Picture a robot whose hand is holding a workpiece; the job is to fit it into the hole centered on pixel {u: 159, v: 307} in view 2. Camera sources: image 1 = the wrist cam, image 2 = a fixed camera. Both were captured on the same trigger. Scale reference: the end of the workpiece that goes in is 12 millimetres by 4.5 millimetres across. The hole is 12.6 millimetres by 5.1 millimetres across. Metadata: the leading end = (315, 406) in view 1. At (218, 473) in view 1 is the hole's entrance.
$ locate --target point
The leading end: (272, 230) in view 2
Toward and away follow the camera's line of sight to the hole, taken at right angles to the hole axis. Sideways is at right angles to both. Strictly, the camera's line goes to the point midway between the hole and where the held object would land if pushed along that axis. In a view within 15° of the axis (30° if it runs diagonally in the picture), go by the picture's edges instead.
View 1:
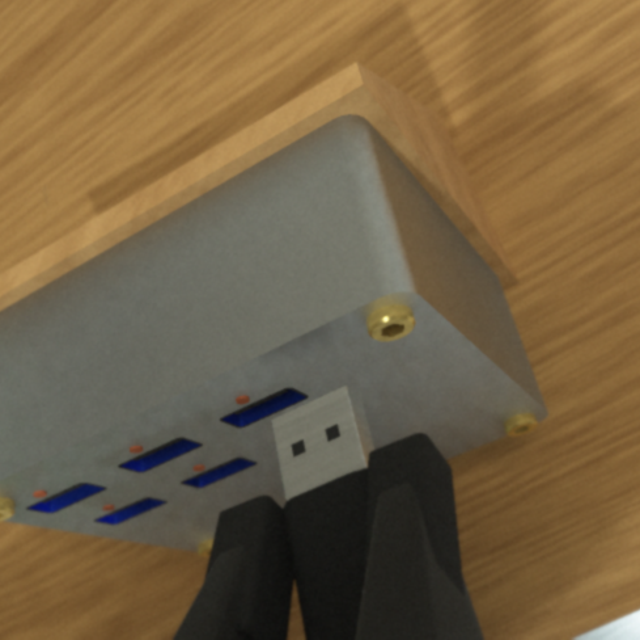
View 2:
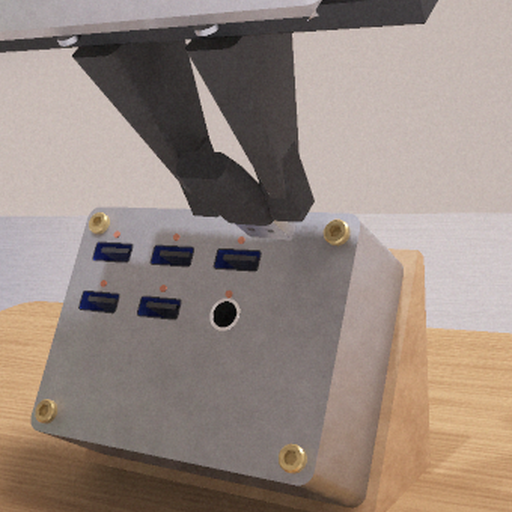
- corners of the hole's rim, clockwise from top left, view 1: (181, 482), (238, 457), (256, 463), (200, 487)
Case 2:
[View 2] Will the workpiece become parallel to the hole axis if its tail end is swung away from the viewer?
yes
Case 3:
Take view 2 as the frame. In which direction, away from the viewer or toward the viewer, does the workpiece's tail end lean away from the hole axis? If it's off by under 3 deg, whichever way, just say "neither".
neither
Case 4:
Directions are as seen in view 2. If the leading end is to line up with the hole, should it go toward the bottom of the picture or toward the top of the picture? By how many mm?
down, 33.1 mm
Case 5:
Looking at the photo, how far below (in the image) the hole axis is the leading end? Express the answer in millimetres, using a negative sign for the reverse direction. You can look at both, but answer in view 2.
-33.1
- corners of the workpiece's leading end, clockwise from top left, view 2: (253, 220), (296, 223), (292, 240), (249, 237)
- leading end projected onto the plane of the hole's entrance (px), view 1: (307, 365)
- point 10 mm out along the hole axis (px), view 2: (138, 295)
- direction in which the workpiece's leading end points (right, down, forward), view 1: [-0.25, -0.81, 0.53]
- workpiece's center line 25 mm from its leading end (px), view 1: (357, 594)
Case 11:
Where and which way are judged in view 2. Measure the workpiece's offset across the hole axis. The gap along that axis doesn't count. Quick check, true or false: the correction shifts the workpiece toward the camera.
False
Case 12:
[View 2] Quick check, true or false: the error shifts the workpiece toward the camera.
True
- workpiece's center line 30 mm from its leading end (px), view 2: (218, 180)
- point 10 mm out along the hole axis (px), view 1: (225, 529)
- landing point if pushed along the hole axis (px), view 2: (283, 239)
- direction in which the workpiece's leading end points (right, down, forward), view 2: [0.50, 0.40, 0.77]
